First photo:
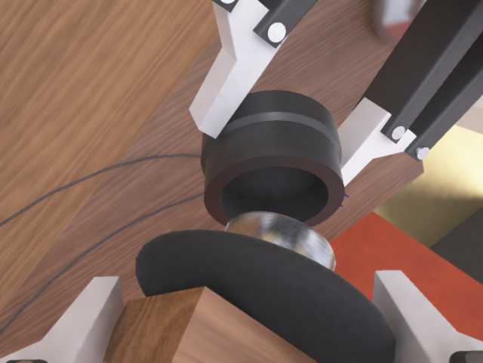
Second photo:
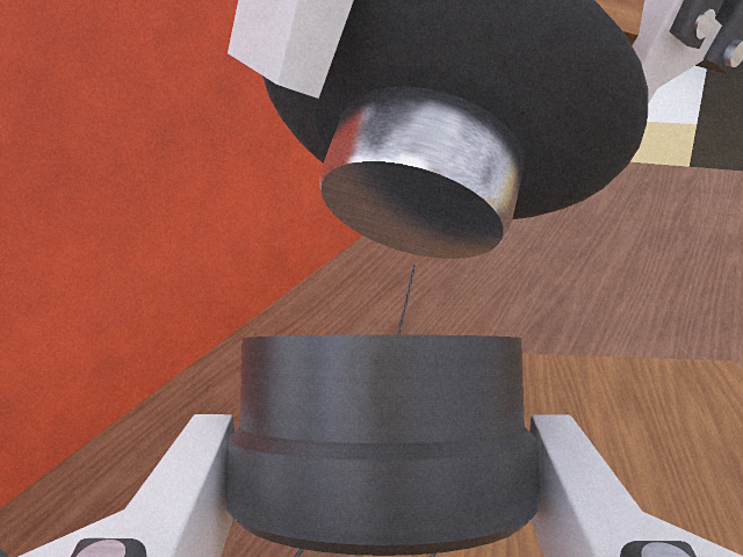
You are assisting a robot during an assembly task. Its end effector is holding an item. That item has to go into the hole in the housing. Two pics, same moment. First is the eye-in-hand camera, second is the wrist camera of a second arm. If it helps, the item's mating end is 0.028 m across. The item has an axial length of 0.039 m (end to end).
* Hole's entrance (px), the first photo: x=273, y=200
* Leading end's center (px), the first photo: x=279, y=244
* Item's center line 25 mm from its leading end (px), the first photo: x=245, y=343
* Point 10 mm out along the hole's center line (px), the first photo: x=276, y=231
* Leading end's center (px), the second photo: x=409, y=215
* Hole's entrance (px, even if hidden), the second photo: x=381, y=338
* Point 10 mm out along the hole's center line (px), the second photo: x=381, y=271
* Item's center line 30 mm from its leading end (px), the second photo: x=459, y=52
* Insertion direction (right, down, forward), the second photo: [0.00, 0.99, -0.12]
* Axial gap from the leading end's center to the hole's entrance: 17 mm
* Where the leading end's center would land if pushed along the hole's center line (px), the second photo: x=410, y=338
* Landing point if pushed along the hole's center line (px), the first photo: x=275, y=187
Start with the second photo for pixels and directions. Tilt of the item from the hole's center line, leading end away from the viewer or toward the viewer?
Toward
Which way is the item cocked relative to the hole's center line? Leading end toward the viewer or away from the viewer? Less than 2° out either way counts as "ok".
Toward
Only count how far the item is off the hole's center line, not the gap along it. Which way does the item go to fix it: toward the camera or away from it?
Away from the camera, 5 mm.
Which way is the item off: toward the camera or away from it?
Toward the camera, 5 mm.
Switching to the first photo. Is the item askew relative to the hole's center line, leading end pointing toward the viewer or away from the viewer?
Away
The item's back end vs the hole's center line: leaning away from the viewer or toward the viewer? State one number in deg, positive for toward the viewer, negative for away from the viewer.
3
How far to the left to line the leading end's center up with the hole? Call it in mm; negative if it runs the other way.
1
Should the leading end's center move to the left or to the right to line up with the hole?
Left
